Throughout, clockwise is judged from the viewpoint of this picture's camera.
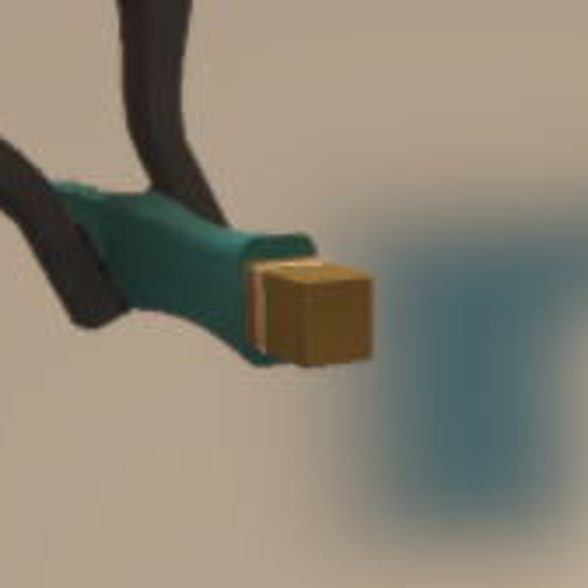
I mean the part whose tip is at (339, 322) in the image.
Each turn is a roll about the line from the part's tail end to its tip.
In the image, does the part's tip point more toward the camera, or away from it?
toward

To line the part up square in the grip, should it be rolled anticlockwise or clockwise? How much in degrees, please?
anticlockwise, 21°
